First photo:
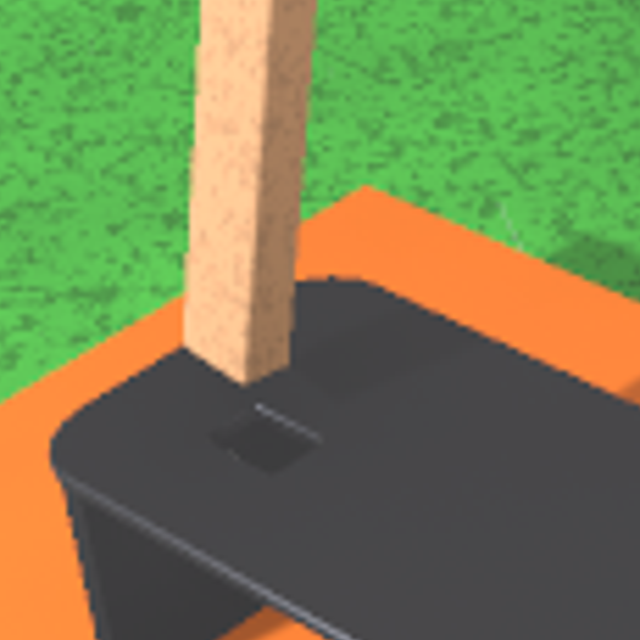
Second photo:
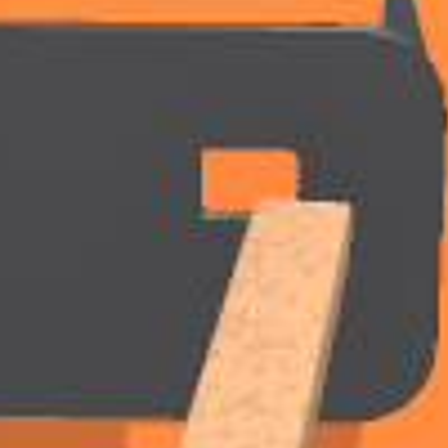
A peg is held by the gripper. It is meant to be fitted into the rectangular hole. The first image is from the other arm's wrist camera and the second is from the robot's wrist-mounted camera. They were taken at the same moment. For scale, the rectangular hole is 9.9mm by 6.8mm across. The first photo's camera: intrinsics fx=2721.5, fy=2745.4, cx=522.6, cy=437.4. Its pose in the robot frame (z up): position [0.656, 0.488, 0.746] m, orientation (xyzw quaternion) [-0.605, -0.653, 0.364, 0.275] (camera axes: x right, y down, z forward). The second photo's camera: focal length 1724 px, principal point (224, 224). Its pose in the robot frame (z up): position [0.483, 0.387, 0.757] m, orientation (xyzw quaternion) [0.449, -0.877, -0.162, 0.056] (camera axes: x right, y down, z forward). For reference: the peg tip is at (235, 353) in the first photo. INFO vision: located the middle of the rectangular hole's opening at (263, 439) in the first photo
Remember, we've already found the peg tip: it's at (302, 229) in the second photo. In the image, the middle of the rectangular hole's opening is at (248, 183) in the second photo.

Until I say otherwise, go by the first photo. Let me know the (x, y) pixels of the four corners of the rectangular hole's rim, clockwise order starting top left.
(205, 437), (255, 405), (322, 440), (272, 473)
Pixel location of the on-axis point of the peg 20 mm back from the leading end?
(247, 177)
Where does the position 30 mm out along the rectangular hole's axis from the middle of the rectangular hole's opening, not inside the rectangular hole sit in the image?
(220, 178)
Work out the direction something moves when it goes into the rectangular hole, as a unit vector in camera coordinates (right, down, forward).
[0.08, 0.81, 0.58]
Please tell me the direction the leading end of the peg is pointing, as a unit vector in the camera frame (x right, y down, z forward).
[-0.11, 0.83, 0.55]
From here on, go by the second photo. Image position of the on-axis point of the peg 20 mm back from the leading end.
(275, 336)
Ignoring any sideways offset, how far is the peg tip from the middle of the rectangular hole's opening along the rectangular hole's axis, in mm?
7 mm
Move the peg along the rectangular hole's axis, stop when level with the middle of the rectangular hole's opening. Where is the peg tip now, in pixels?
(303, 207)
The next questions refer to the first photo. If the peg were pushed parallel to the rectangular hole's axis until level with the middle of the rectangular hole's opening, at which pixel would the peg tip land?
(244, 407)
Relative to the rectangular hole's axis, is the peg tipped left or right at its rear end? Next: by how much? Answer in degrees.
11° right
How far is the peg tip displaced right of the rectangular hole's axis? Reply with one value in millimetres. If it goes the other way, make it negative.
-1
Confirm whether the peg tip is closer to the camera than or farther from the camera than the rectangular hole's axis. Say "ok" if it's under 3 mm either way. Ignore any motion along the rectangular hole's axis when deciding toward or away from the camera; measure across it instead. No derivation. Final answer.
farther
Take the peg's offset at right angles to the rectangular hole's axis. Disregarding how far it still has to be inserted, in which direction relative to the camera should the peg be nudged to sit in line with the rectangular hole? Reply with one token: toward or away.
toward
